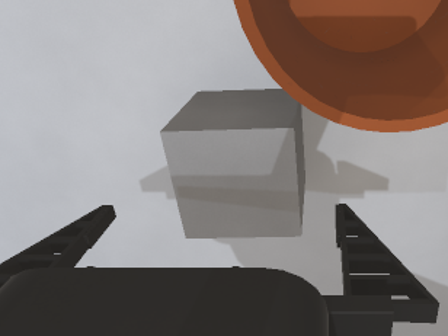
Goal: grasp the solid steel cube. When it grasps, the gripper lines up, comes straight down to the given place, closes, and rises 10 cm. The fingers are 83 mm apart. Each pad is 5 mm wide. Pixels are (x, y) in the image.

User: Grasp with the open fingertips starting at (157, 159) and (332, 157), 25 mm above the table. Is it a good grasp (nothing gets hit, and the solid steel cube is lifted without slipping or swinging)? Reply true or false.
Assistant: true
